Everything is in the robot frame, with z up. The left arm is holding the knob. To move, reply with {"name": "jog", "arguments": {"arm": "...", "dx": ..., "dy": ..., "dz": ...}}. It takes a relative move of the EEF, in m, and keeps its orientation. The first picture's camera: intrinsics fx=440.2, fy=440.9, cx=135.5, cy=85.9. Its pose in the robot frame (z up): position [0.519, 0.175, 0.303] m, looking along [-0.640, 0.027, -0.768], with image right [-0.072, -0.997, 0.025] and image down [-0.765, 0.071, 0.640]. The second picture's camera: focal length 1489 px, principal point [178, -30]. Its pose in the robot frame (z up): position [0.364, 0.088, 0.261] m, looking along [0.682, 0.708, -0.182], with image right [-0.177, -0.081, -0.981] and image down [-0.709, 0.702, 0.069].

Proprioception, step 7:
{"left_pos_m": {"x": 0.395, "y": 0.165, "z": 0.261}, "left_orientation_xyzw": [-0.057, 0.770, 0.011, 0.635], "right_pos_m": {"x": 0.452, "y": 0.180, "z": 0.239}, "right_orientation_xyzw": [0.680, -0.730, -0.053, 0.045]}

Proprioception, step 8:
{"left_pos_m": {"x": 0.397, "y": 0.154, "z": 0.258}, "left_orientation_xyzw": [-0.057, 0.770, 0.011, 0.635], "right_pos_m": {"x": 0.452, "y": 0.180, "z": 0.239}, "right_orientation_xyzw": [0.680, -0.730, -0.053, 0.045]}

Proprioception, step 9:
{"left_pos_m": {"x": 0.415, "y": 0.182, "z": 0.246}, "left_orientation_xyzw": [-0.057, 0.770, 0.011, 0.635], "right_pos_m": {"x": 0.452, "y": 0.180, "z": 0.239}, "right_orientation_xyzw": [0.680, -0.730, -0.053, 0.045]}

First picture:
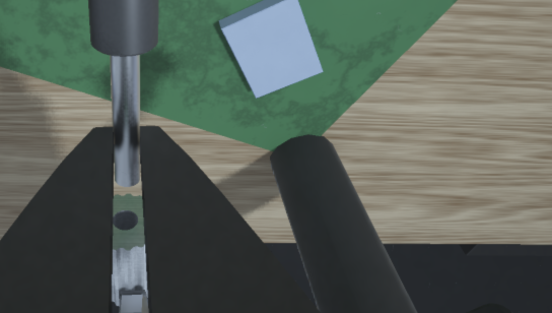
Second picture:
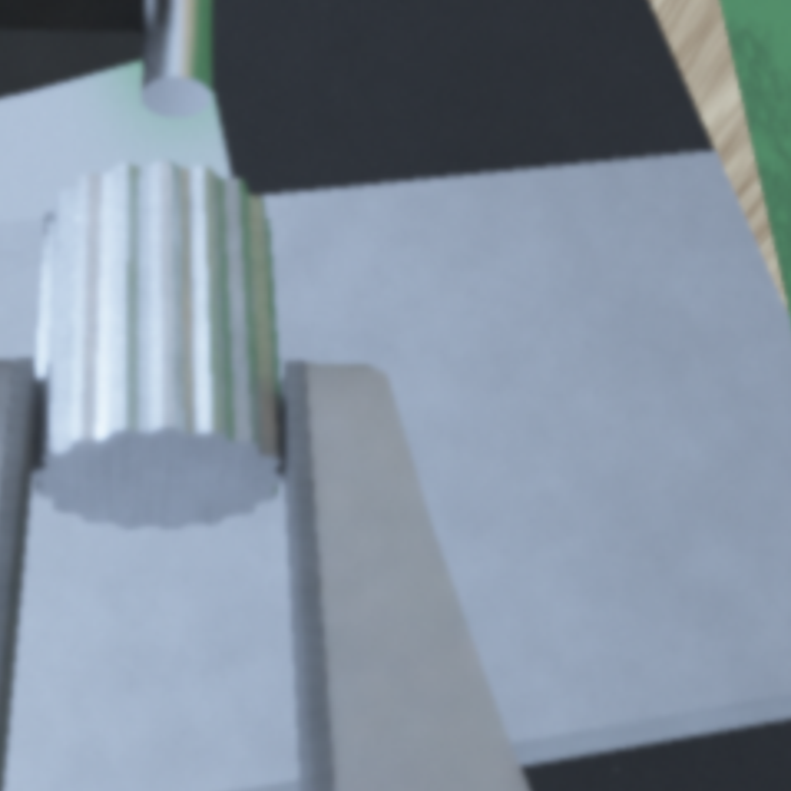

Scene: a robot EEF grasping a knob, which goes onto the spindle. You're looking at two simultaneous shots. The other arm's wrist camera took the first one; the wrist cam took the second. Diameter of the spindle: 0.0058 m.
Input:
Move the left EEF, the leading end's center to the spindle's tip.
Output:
{"name": "jog", "arguments": {"arm": "left", "dx": 0.011, "dy": -0.001, "dz": -0.003}}
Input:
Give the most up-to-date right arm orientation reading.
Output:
[0.680, -0.730, -0.053, 0.045]
